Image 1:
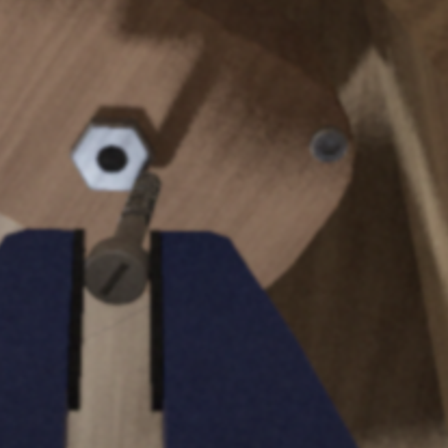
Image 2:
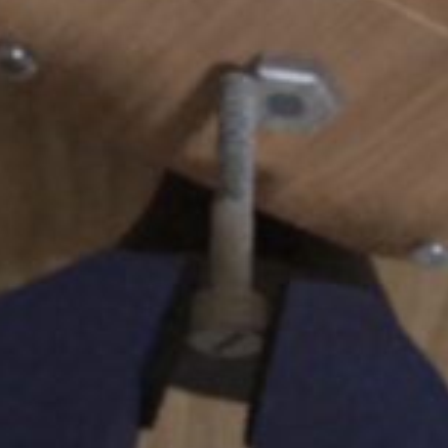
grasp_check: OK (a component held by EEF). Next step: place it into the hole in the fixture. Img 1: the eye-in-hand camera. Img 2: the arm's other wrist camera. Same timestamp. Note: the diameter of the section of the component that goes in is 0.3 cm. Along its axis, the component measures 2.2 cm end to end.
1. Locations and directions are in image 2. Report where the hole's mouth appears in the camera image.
(284, 105)

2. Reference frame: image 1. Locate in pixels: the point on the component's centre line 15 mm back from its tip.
(127, 243)

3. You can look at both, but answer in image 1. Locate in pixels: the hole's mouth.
(112, 159)

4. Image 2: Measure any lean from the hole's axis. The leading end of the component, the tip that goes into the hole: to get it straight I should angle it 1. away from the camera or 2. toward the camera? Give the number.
1

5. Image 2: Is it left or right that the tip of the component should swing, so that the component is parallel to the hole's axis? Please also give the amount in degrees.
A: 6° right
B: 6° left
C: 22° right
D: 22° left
A

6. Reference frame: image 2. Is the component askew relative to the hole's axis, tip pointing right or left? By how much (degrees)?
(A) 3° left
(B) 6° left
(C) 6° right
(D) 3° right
B

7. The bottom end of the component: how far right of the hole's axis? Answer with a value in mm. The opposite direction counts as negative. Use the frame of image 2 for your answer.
-4.0

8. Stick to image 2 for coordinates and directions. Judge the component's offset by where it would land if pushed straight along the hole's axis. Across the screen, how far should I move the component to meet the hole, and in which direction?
4.0 mm to the right

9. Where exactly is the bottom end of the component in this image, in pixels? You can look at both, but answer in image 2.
(237, 83)

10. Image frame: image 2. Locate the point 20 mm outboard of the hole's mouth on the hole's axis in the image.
(252, 323)

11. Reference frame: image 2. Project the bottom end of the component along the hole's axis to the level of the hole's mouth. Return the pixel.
(237, 80)

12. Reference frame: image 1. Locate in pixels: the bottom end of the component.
(147, 183)

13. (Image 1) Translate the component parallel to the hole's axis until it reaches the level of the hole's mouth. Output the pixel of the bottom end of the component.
(147, 182)

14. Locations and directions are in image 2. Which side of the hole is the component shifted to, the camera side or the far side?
The camera side, 2.3 mm.

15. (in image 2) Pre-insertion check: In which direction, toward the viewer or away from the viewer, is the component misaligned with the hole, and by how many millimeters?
Toward the viewer, 2.3 mm

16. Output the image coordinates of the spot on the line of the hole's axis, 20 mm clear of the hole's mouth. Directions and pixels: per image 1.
(99, 249)

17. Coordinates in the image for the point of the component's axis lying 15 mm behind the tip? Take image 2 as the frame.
(231, 250)
